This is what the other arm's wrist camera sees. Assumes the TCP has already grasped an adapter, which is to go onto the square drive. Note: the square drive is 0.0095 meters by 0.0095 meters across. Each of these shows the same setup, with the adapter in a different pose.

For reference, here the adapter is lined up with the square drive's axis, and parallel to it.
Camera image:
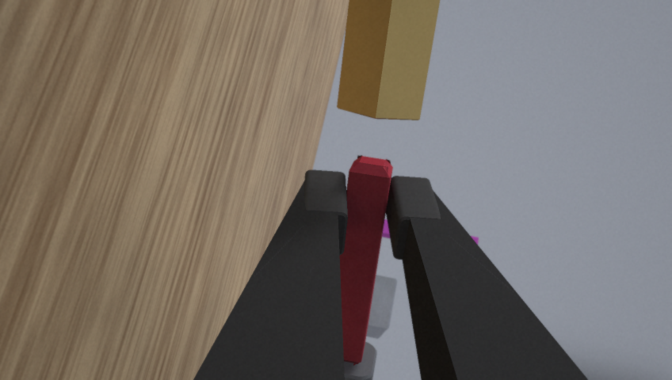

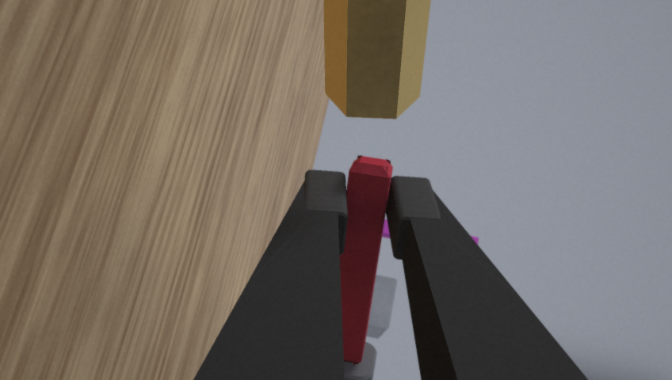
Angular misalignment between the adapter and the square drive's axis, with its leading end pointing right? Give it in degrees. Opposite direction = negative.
4

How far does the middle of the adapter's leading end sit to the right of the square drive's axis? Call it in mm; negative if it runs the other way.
-2

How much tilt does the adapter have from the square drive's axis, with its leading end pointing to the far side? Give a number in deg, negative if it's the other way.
22

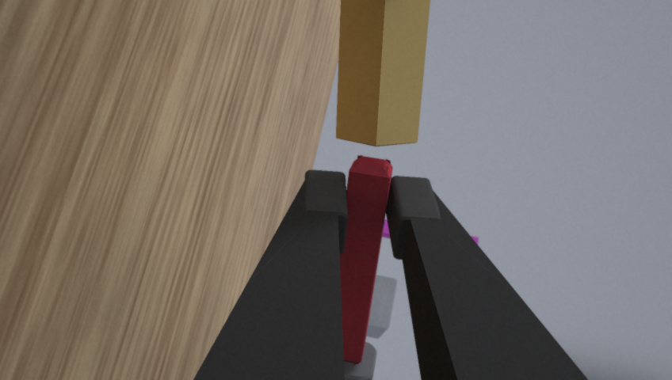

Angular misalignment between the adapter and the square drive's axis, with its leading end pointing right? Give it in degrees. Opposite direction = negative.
4

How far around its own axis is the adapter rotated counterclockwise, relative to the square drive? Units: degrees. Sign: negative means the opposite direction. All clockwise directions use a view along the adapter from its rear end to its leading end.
5

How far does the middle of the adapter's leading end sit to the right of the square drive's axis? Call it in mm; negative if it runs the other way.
0

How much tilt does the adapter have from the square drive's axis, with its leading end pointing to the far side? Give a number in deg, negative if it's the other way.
1
